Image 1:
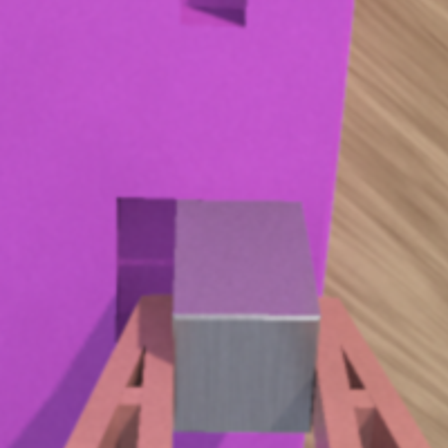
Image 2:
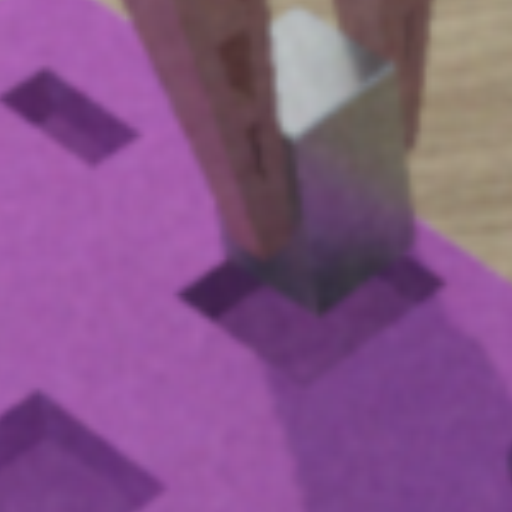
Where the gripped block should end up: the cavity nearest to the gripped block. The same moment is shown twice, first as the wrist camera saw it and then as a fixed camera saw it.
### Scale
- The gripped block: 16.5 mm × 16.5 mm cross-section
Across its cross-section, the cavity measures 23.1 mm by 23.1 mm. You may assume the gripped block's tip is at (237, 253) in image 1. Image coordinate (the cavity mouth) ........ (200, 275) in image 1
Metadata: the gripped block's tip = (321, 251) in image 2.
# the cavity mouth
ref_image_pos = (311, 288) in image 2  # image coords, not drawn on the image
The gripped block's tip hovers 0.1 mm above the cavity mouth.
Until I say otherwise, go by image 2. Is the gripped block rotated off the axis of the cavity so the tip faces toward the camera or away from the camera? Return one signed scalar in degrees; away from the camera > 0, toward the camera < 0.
0
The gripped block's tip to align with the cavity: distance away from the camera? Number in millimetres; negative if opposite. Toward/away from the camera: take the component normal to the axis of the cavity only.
-5.9
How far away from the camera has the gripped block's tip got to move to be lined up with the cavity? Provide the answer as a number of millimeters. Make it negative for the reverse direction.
-5.9
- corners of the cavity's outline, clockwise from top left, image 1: (116, 196), (291, 204), (277, 348), (115, 342)
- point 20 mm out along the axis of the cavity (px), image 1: (200, 356)
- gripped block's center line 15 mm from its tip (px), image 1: (241, 311)
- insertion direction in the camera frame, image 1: [0.04, -0.62, 0.79]
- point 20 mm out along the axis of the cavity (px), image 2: (293, 167)
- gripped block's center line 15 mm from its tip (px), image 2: (308, 161)
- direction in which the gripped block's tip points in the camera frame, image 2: [0.02, 0.76, 0.65]
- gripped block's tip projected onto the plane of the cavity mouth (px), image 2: (321, 252)
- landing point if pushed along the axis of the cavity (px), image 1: (237, 252)
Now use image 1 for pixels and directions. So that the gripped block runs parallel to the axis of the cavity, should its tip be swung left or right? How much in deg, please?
0°
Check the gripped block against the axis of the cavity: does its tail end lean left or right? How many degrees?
0°
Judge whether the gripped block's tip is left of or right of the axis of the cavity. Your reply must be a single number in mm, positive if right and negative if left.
5.2
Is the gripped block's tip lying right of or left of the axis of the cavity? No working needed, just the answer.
right
